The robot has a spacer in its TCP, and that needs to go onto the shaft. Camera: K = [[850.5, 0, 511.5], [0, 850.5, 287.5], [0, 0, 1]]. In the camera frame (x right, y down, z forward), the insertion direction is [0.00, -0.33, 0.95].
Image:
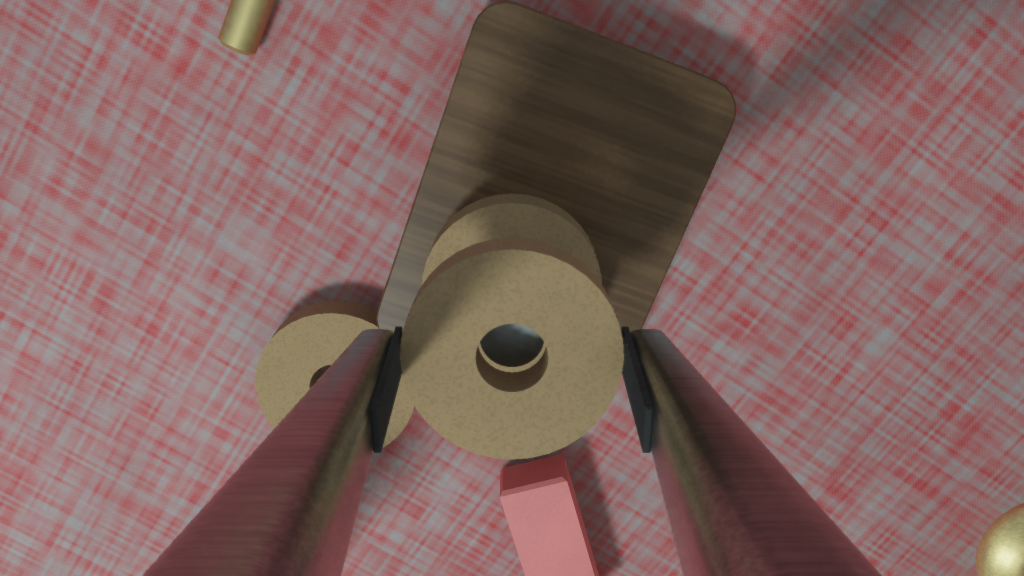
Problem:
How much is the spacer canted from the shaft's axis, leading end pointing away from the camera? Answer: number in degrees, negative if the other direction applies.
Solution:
3
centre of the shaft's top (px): (511, 337)
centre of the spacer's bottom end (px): (512, 340)
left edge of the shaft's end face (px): (479, 337)
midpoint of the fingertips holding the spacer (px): (512, 345)
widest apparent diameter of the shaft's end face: 65 px
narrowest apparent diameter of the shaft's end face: 60 px
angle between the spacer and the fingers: 5°
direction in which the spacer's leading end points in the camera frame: [0.00, -0.28, 0.96]
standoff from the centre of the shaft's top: 2 mm
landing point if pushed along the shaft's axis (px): (512, 336)
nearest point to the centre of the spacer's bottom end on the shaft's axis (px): (511, 341)
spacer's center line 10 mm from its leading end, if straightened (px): (512, 357)
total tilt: 3°
